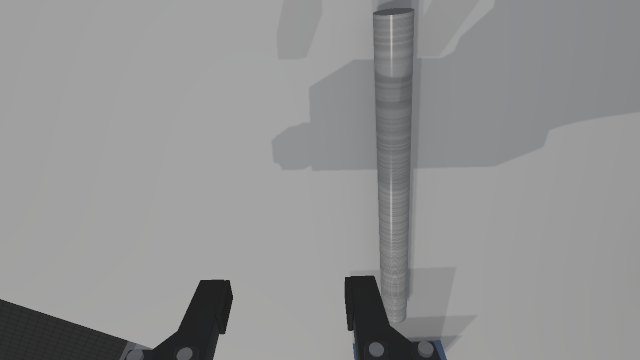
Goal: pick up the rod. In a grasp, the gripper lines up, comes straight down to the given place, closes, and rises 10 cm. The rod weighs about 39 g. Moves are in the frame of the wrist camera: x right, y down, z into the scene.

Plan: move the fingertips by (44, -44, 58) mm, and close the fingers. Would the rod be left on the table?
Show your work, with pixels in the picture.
Open fingertips: (336, 177) and (416, 175)
Their height above the table: 2 mm
Way in: clear.
The fingers overlap it by 14 mm from their tips.
Width at the pads: 17 mm
Once gripped, the pads press on it about 5° from head-on.
Weight: about 39 g
Center of mass: (393, 200), 12 mm horizontally from the middle of where it's gripped
The pads can hold that.
Answer: No.
